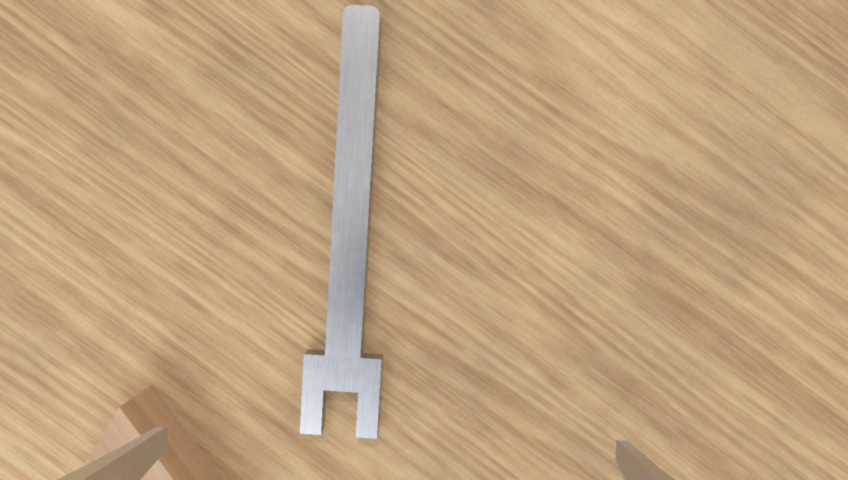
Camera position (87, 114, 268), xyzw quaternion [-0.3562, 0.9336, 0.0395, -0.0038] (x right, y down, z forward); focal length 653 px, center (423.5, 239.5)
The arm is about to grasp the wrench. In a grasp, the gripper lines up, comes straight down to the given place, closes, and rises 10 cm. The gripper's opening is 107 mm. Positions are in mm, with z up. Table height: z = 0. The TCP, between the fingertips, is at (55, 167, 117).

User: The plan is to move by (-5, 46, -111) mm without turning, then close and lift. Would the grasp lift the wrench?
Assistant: Yes.
